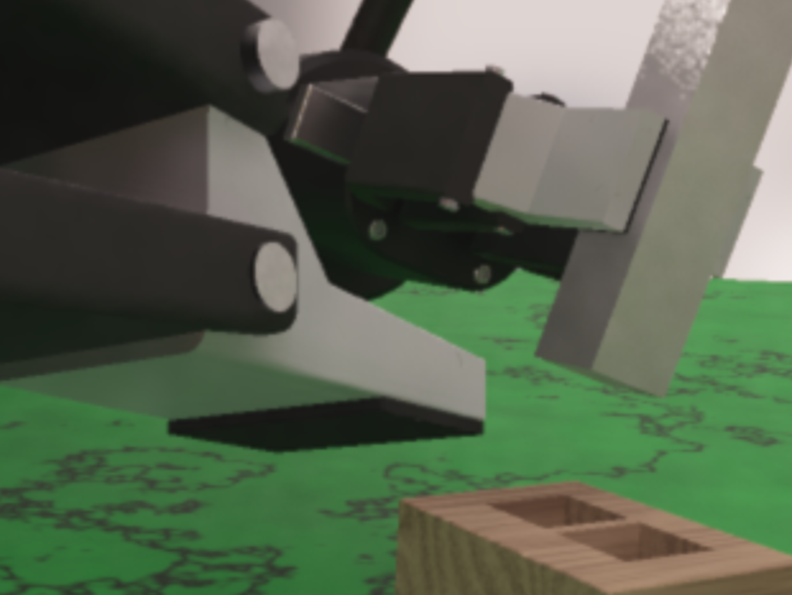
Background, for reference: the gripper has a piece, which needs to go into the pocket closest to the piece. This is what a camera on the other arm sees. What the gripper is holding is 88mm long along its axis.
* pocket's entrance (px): [555, 511]
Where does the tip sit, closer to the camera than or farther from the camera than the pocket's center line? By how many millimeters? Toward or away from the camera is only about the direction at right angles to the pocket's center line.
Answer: Can't tell exactly from this view: probably between 12.0 mm closer and 2.0 mm closer. I'd look again from closer, or from another side.
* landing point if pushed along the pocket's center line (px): [584, 520]
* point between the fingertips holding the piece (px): [685, 196]
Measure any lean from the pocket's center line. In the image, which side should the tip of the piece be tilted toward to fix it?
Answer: Right
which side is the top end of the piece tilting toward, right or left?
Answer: right
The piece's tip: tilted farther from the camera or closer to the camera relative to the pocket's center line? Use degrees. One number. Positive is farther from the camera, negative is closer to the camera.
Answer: -13
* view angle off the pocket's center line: 76°
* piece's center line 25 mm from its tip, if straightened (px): [608, 255]
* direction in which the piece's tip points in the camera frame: [-0.33, 0.94, 0.14]
